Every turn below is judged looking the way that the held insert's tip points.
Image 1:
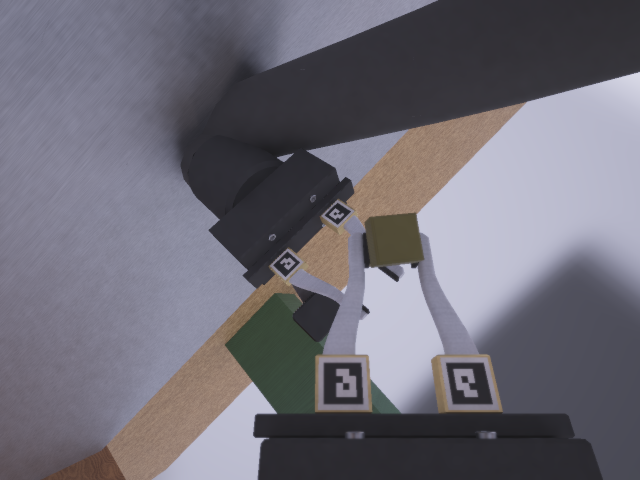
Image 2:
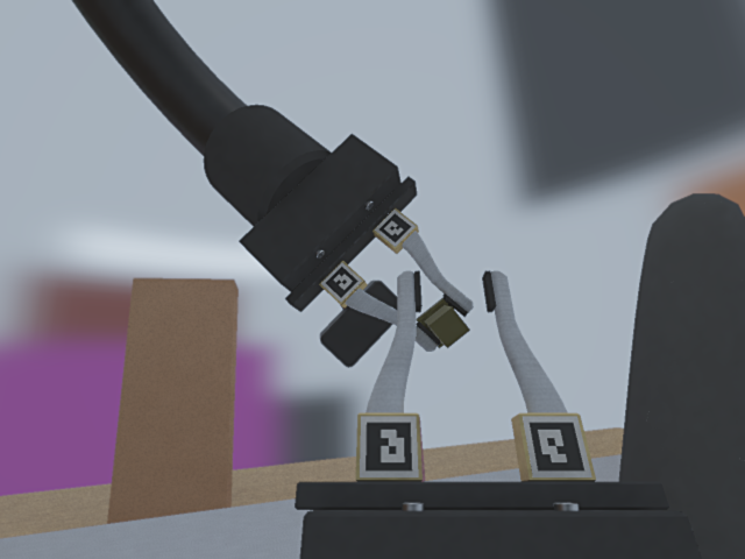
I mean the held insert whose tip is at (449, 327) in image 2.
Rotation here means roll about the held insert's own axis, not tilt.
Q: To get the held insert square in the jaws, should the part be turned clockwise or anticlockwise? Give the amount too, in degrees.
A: 7° clockwise
